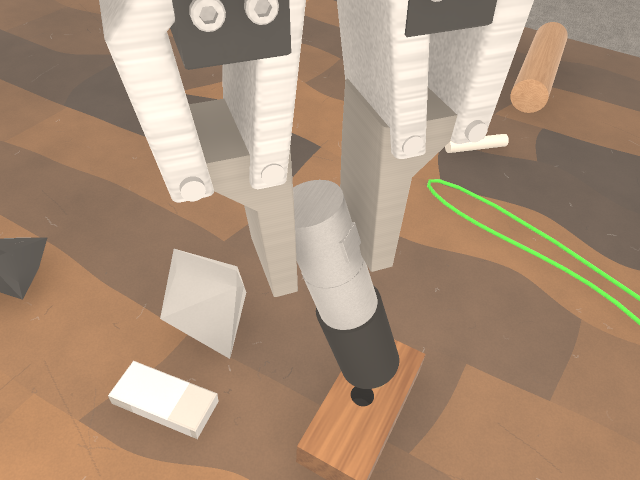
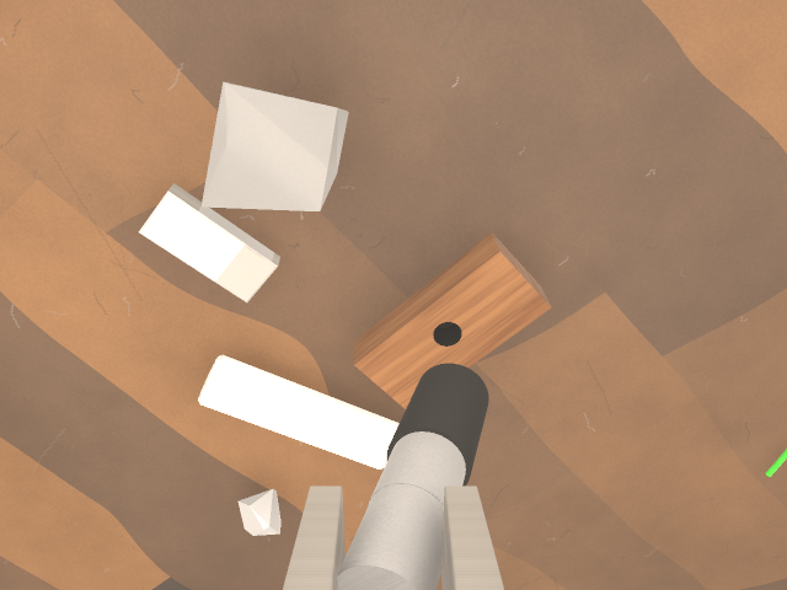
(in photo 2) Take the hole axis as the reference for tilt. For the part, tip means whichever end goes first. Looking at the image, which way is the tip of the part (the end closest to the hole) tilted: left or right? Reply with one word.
right
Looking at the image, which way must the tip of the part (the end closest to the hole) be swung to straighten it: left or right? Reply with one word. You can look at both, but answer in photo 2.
left
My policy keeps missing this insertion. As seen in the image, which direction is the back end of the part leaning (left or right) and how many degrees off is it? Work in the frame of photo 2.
Left, 15 degrees
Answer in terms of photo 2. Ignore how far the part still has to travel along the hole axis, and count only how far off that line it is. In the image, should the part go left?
Yes
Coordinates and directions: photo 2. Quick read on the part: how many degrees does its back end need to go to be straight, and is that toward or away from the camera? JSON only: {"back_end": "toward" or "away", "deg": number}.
{"back_end": "away", "deg": 11}
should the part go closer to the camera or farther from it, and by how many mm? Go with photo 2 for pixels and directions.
closer to the camera, 3.8 mm
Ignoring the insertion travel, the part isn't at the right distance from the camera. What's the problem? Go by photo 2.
It's too far from the camera.
